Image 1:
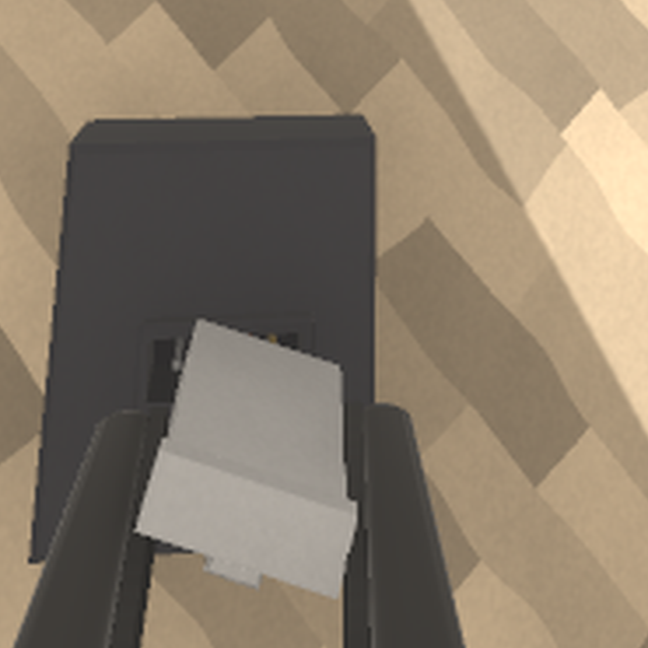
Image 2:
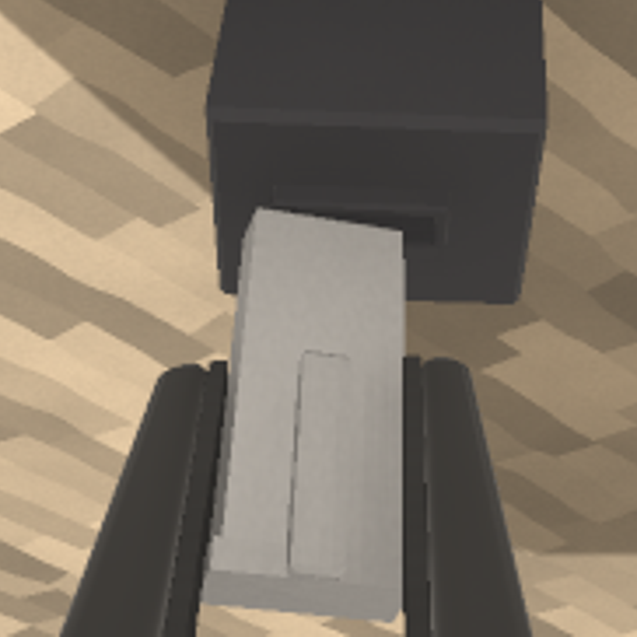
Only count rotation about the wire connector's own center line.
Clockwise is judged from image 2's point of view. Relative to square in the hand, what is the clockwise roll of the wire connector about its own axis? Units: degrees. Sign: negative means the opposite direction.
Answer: 16
